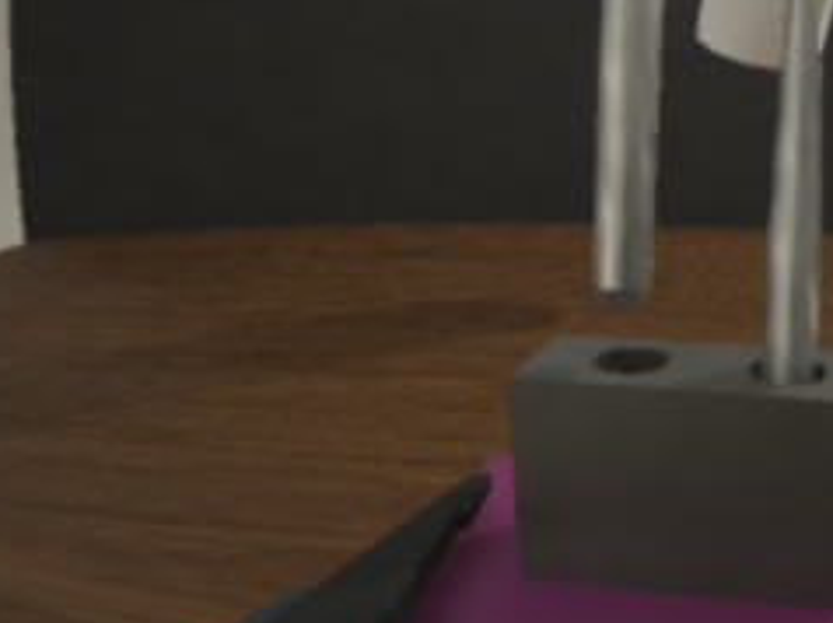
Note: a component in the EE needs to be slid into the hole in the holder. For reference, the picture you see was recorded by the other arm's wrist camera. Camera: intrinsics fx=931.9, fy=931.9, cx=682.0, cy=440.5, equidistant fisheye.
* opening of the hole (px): (631, 360)
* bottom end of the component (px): (621, 306)
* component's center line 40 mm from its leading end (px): (629, 83)
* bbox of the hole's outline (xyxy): [590, 347, 670, 373]
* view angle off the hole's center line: 74 degrees
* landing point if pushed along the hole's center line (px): (621, 363)
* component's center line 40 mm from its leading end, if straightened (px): (623, 82)
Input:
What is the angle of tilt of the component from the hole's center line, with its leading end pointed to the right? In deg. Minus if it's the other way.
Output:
-2
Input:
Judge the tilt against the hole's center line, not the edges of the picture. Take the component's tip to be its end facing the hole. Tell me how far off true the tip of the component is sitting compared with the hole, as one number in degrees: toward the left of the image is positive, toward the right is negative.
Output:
2°
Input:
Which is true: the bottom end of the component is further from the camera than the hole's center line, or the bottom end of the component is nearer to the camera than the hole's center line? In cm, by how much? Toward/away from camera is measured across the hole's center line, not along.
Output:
Hard to tell from this view: probably between 0.80 cm nearer and 0.30 cm further. A closer look or another angle would help.
